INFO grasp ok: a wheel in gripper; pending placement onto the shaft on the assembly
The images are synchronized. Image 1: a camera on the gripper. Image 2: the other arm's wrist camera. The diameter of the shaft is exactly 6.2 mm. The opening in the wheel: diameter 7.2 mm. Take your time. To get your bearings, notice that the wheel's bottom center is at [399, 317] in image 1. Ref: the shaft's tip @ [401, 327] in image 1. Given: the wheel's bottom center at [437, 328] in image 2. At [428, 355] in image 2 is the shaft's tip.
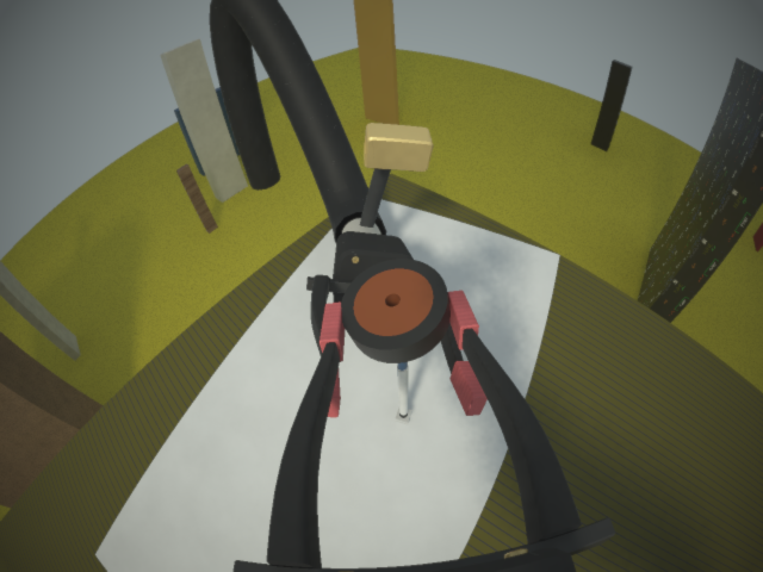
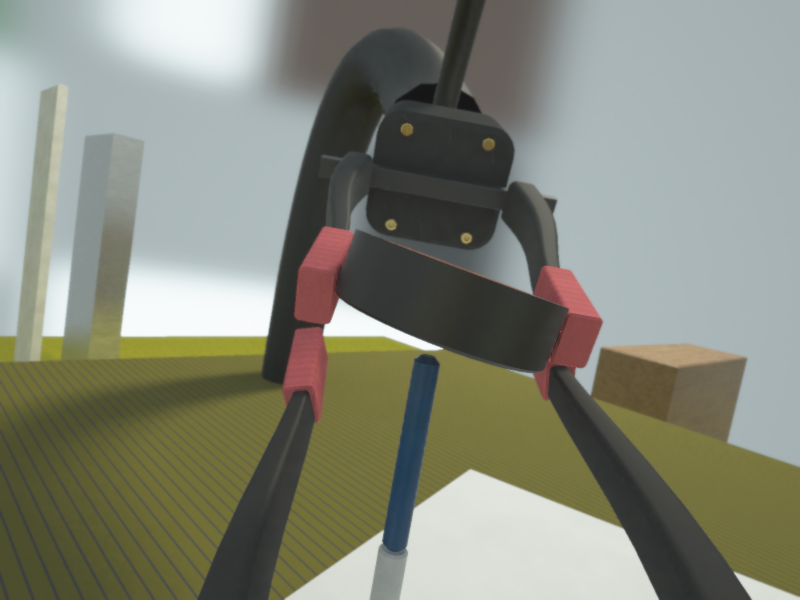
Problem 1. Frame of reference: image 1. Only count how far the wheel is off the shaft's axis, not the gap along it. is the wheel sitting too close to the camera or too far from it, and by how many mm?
too far from the camera, 1 mm
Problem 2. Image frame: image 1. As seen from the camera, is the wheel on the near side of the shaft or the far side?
far
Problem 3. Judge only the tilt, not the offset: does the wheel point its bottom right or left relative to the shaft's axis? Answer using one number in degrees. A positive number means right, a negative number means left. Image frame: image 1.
11
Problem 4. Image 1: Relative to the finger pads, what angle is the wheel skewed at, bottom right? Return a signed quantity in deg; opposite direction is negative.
10
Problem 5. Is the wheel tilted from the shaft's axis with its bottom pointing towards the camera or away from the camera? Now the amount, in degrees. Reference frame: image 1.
0 deg
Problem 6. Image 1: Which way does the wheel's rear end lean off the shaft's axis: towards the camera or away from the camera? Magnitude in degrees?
0 deg
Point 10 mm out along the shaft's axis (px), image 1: [401, 316]
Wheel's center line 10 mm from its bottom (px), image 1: [394, 305]
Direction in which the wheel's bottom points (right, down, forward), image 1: [0.25, 0.60, 0.76]
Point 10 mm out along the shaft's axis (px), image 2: [435, 313]
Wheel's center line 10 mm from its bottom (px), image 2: [453, 287]
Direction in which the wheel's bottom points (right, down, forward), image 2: [-0.35, 0.93, 0.10]
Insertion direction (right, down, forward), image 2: [-0.17, 0.98, 0.10]
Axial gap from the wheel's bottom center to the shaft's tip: 7 mm
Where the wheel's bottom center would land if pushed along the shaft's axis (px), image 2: [432, 357]
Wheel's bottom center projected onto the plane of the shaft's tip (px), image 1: [399, 324]
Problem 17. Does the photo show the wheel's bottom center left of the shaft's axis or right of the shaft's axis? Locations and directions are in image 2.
Right
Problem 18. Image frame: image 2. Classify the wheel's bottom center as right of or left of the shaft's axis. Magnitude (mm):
Right, 1 mm
